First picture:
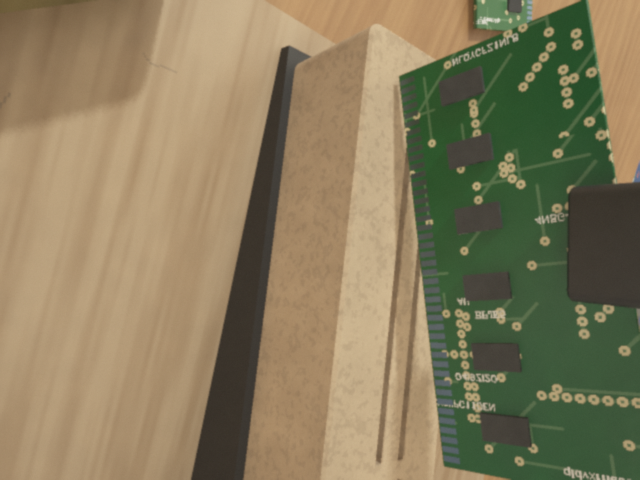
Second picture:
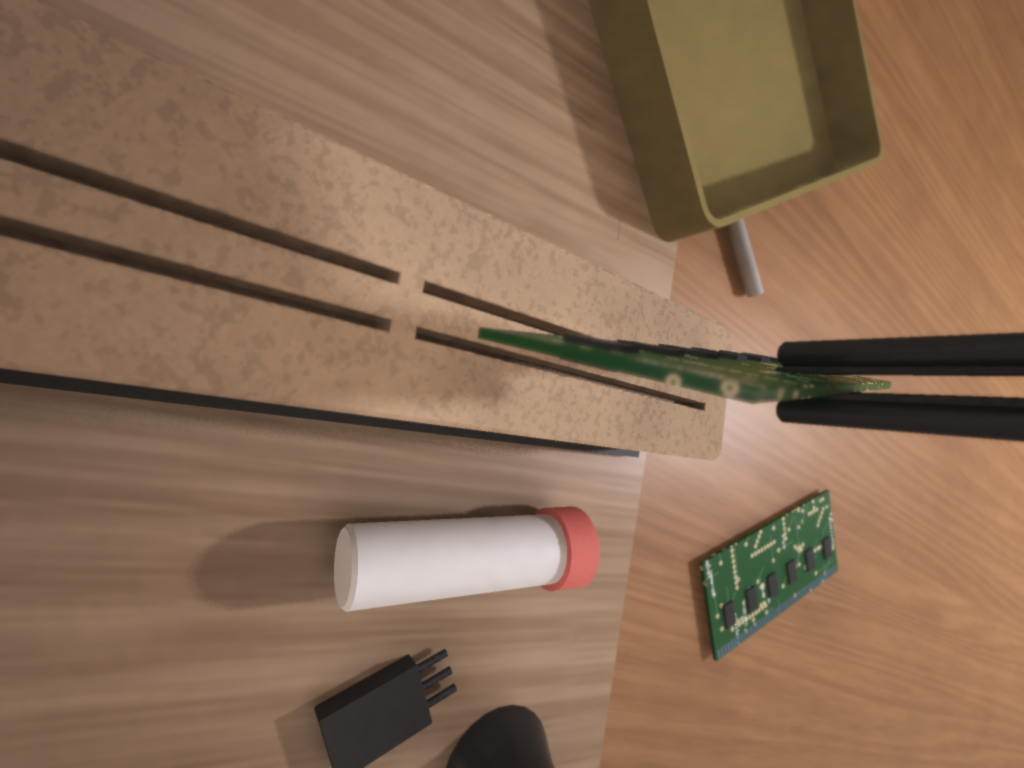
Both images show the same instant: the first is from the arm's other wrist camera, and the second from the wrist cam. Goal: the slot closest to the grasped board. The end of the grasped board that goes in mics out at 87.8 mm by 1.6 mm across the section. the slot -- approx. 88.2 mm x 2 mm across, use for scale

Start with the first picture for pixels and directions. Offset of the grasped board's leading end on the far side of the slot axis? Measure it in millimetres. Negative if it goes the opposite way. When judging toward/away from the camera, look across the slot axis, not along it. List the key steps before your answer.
The first picture: leading end at (421, 263), slot at (397, 271)
The second picture: leading end at (633, 346), slot at (602, 344)
Let g be the gap along the axis, d the offset away from the first picture's camera, and s the offset downward in the first picture
s ≈ -2.1 mm
In the first picture it looks 5.2 mm out along the axis: 0.75 g + 0.66 d + 0.01 s = 5.2
In the second picture it looks 0.6 mm across the axis (down is positive): 0.99 d - 0.16 s = 0.6
Solving: g = 6.7 mm, d = 0.3 mm
Final answer: 0.3
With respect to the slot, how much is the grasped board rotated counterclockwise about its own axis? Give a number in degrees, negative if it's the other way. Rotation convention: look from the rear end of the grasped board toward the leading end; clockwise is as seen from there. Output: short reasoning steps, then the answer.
Across its leading end, its midline runs from (400, 85) to (443, 454)
Matched to the slot, that would run from (414, 94) to (429, 463)
So it's rolled about 9° counterclockwise
Final answer: 9
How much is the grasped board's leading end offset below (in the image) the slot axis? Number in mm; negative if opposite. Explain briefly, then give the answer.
Leading end at (421, 263), slot at (397, 271)
Gap along the axis ≈ 6.7 mm
Pushed straight in, it lands at (398, 262)
Its miss has a component of 8.7 px toward the top of the picture
Scale that way ≈ 4.23 px/mm
Offset = 8.7 / 4.23 = 2.1 mm
Final answer: -2.1
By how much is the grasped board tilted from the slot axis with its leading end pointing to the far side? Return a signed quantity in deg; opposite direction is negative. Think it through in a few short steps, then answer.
If it were straight, the grasped board would be seen about 51° from end-on
It's seen about 62° from end-on
Its rear end leans 62 - 51 = 11° to the far side, so its leading end points to the near side
Final answer: -11
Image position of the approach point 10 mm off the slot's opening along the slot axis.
(432, 273)
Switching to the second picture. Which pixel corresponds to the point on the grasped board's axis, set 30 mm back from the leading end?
(788, 376)
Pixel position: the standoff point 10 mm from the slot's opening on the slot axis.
(640, 343)
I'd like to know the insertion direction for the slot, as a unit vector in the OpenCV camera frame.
[-0.64, -0.02, 0.77]
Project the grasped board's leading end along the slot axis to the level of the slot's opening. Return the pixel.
(608, 347)
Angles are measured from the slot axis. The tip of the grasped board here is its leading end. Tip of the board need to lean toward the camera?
No
